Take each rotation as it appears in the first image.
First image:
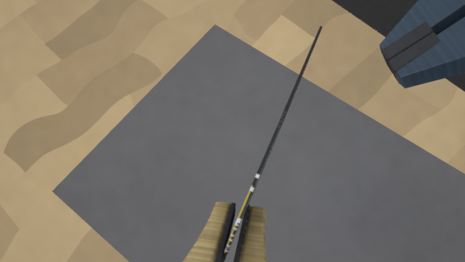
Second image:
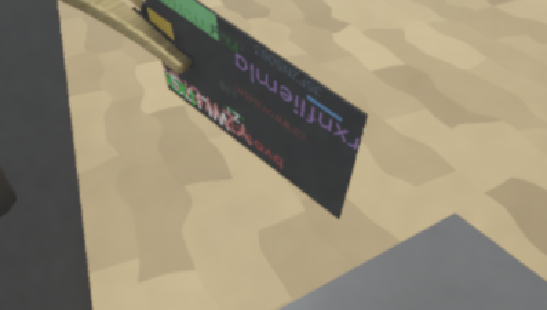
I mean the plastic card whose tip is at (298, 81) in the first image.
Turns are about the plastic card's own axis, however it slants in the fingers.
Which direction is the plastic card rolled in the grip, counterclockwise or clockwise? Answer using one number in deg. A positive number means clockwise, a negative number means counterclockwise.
11
